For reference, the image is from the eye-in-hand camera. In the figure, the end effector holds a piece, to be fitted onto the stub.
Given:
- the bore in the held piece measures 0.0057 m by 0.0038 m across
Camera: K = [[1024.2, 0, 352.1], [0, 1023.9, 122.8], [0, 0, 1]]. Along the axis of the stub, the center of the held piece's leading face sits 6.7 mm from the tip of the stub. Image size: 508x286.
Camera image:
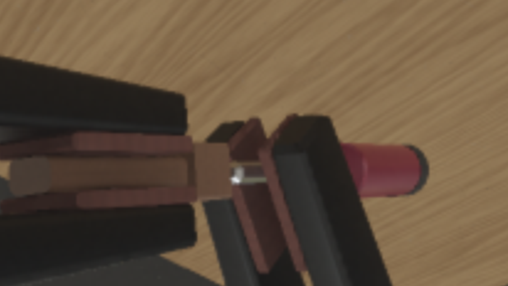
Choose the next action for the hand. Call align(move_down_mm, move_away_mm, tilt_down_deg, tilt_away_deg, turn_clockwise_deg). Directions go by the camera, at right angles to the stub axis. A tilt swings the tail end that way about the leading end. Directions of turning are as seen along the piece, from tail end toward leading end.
align(0.0, 0.0, 0, 0, 0)

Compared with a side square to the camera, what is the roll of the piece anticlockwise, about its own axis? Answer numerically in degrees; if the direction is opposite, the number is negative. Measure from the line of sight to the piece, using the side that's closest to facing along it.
5

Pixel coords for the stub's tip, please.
(226, 173)

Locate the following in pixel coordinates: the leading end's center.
(203, 173)

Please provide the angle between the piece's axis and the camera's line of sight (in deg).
34°

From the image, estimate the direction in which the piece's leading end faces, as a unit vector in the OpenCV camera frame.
[0.44, 0.03, 0.90]

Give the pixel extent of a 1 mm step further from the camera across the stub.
5.1

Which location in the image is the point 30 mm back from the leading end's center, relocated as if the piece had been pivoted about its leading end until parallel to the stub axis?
(74, 175)
